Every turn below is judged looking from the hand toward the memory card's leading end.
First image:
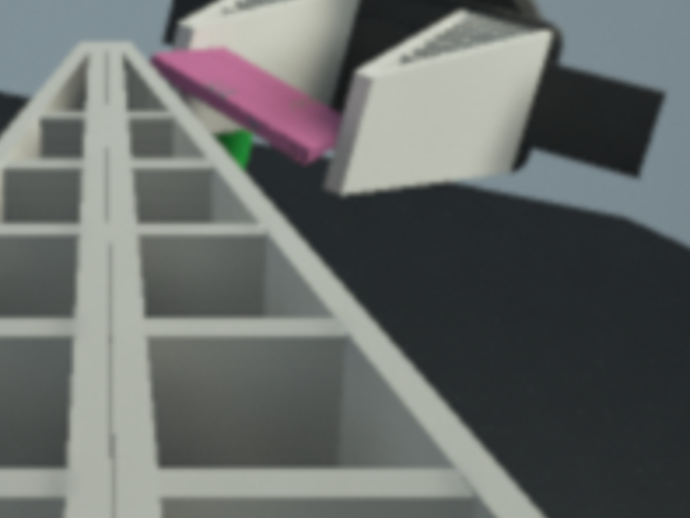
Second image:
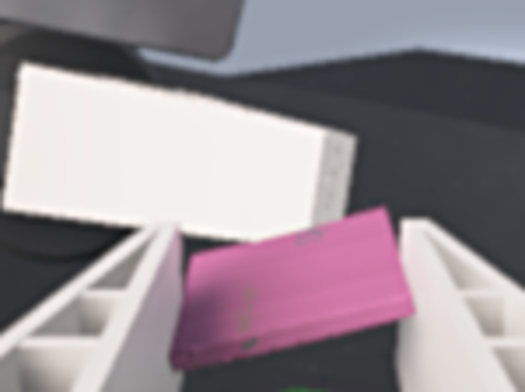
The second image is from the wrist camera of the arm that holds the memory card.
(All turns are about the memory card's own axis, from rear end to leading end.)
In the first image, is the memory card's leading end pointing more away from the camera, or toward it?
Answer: toward

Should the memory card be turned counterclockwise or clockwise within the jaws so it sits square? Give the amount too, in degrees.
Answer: 14° clockwise
